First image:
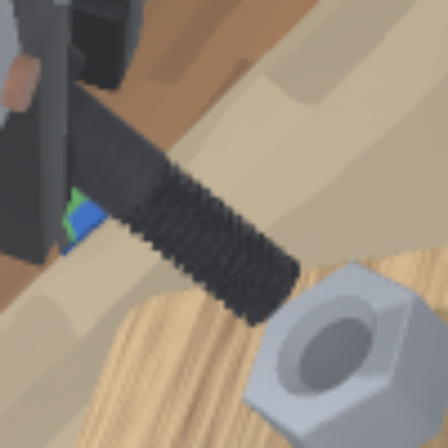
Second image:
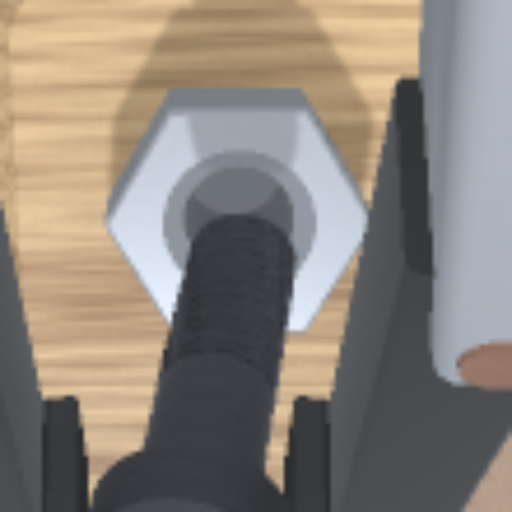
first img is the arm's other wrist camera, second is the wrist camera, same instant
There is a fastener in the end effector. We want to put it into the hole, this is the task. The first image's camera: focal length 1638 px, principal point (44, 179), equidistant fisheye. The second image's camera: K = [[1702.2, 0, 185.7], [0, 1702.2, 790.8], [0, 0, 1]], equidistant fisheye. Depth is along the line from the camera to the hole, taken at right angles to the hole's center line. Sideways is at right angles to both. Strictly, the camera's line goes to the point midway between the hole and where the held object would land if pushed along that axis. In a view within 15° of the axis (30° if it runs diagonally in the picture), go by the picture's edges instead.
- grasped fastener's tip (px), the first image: (274, 295)
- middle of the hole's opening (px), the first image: (326, 345)
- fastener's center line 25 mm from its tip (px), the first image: (113, 165)
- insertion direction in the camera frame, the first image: [0.64, 0.59, 0.48]
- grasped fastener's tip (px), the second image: (243, 255)
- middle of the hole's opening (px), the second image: (239, 224)
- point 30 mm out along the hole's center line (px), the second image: (250, 319)
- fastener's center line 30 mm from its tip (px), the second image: (200, 474)
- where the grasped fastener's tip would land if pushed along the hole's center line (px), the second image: (239, 224)
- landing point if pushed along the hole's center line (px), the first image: (325, 345)
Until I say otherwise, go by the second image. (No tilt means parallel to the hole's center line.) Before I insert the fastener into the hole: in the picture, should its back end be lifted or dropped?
Lifted
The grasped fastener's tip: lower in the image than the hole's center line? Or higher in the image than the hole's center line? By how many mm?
0.0 mm
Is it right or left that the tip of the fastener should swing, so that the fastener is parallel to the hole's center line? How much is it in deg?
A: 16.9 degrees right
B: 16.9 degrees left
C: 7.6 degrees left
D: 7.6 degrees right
C
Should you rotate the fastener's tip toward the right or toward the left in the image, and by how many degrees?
Toward the left, 7.6°
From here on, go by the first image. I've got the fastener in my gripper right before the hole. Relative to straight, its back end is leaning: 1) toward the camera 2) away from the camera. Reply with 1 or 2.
2
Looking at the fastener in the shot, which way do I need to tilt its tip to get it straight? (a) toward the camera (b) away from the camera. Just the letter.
b
